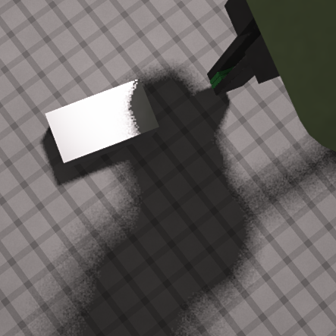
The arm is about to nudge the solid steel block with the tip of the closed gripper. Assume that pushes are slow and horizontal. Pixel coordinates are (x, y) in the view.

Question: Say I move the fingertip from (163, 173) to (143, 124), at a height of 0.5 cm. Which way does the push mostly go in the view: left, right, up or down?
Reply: up

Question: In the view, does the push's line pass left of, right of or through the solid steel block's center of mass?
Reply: Right of it

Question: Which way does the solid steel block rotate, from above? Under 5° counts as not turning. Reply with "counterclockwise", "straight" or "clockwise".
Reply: counterclockwise
